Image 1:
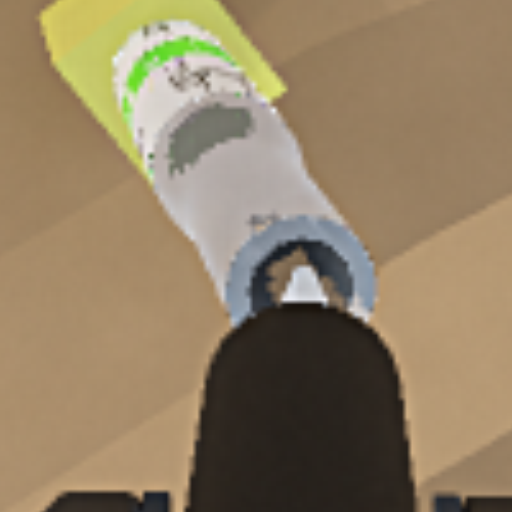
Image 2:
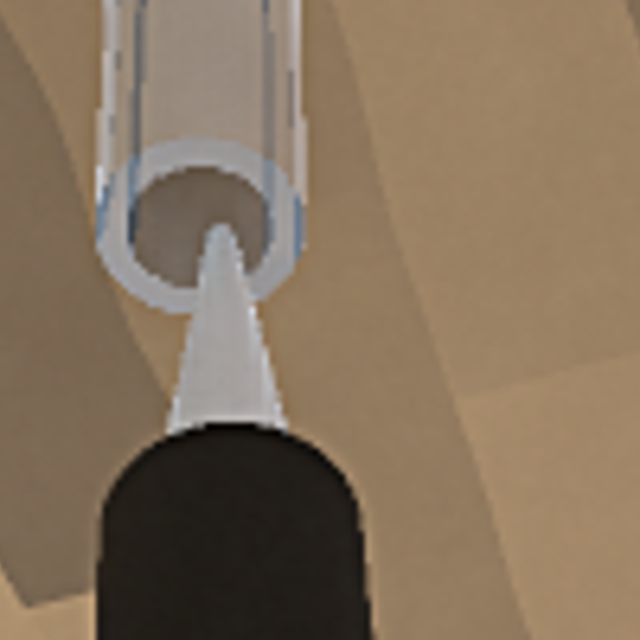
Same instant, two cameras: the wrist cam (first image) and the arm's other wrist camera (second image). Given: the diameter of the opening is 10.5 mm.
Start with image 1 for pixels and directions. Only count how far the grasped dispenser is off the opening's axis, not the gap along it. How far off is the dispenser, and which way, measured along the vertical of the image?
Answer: 1.6 mm toward the top
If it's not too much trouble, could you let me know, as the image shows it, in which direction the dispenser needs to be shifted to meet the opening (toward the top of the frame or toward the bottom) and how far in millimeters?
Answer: Toward the bottom of the frame, 1.6 mm
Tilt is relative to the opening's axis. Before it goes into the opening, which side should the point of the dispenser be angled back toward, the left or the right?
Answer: It should be angled back toward the left.
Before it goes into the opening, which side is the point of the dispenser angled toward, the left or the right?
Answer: It's angled toward the right.
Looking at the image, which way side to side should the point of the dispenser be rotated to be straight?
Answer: Left
